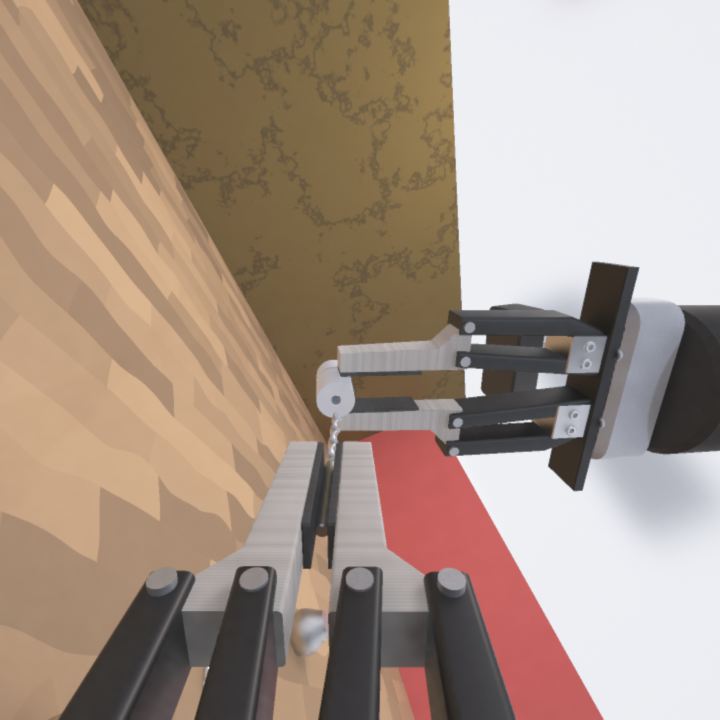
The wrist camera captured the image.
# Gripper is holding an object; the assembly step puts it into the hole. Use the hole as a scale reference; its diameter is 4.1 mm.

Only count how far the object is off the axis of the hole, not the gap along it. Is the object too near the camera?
No

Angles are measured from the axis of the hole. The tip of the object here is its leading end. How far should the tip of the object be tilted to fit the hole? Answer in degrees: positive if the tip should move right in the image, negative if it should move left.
-6°

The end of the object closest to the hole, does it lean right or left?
It leans right.

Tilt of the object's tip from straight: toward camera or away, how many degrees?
Away, 3°

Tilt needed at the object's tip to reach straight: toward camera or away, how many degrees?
Toward, 3°
